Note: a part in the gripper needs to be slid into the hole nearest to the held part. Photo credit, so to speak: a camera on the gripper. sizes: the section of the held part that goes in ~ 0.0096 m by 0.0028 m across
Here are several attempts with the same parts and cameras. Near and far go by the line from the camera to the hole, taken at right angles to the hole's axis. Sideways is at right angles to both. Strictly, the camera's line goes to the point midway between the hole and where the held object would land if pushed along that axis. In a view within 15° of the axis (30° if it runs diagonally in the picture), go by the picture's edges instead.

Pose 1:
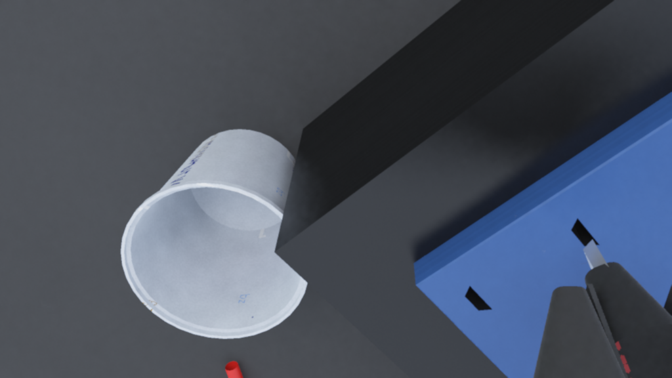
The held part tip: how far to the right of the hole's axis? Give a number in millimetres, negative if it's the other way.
-0.3
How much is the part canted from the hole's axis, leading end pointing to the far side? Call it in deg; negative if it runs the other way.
-6
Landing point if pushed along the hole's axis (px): (579, 229)
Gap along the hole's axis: 11.2 mm

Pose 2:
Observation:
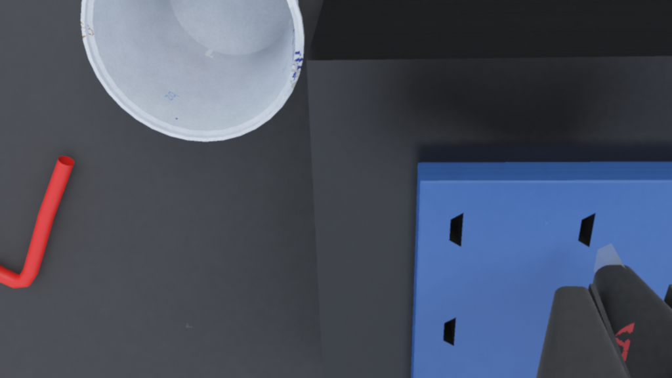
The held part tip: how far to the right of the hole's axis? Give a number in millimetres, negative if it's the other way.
0.0
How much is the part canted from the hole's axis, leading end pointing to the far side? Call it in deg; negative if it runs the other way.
0
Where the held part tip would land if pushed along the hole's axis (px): (586, 230)
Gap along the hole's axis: 12.8 mm

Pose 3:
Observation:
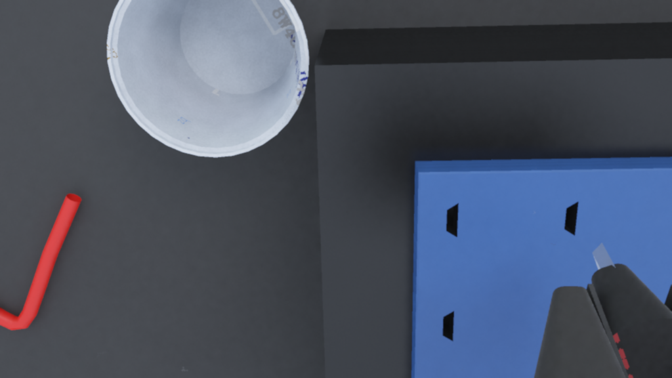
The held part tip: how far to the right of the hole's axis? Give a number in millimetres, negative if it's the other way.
-1.6
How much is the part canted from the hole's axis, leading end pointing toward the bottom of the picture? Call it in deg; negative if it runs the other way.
-9
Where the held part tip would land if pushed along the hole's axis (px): (565, 215)
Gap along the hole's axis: 27.5 mm

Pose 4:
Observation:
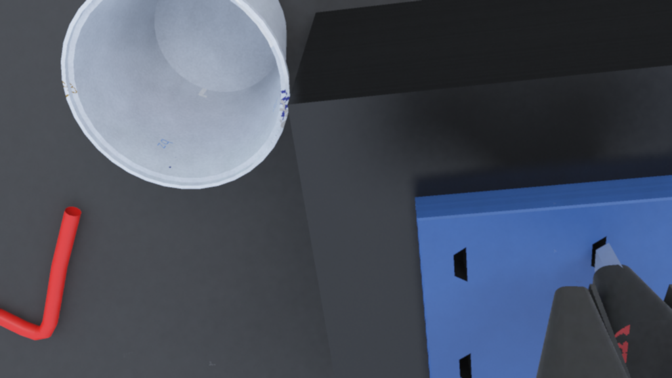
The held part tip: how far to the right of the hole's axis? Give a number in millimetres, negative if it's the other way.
0.0
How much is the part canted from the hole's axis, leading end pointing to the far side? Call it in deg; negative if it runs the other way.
0
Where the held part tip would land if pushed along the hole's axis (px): (598, 254)
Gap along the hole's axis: 2.1 mm

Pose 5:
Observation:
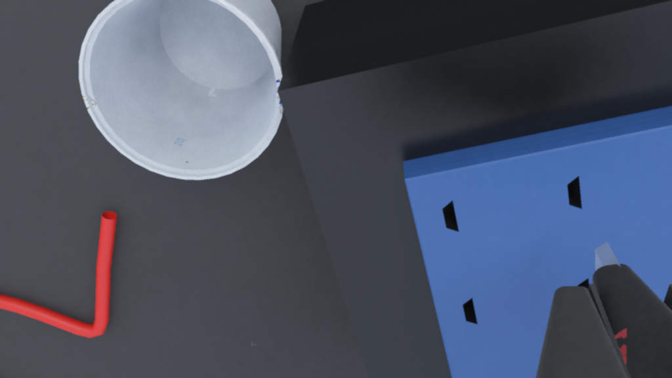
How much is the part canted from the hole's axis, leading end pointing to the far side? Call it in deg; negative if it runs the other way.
0
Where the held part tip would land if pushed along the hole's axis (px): (576, 209)
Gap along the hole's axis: 21.9 mm

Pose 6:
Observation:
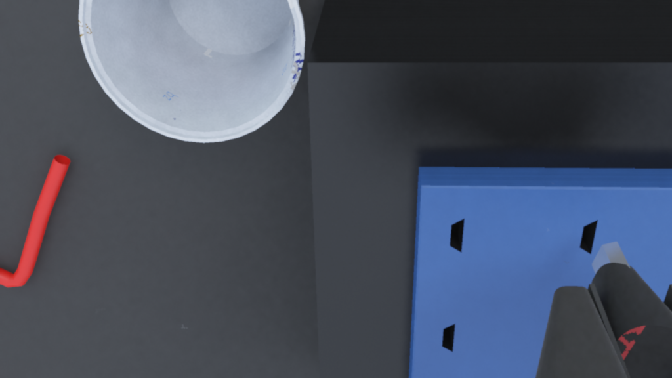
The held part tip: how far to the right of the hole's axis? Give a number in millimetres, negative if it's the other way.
1.0
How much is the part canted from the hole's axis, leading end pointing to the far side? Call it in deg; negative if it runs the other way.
-3
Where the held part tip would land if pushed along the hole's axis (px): (589, 230)
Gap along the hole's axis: 10.6 mm
